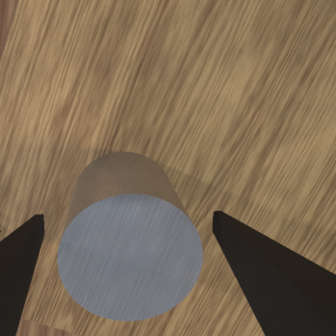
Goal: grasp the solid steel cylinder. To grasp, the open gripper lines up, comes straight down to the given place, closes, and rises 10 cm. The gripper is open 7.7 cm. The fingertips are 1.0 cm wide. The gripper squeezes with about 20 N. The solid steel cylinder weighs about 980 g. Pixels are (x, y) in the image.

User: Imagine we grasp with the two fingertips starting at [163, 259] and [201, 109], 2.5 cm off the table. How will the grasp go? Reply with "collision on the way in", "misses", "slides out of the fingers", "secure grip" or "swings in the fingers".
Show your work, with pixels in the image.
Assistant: Way in: a finger hits the solid steel cylinder at [165, 302].
Answer: collision on the way in
